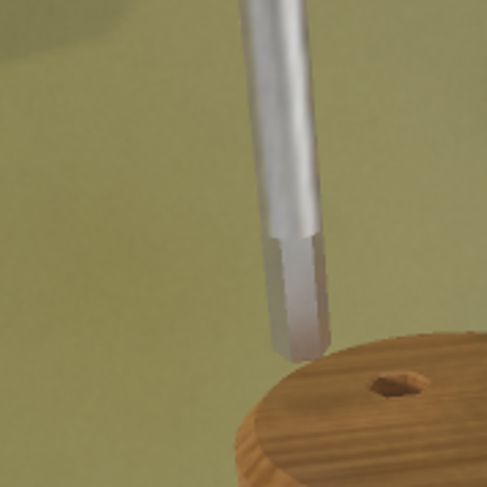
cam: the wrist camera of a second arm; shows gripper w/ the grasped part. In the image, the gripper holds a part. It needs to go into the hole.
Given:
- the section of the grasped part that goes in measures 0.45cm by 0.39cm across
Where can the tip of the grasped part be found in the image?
(302, 350)
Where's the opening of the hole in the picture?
(397, 383)
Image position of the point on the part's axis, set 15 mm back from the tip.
(285, 157)
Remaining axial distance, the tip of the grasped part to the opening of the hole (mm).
4.9 mm
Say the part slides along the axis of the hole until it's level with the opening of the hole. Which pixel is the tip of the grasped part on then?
(306, 410)
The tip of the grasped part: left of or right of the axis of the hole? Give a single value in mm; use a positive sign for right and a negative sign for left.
-7.2
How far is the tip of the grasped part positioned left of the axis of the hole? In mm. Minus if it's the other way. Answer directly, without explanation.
7.2
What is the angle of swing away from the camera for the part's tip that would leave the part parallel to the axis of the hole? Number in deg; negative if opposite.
-6.0
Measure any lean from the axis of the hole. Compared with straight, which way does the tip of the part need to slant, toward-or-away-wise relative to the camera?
Toward the camera
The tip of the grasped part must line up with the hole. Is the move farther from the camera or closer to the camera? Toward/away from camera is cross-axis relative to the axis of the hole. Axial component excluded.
Farther
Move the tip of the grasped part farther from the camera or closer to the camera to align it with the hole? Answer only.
Farther
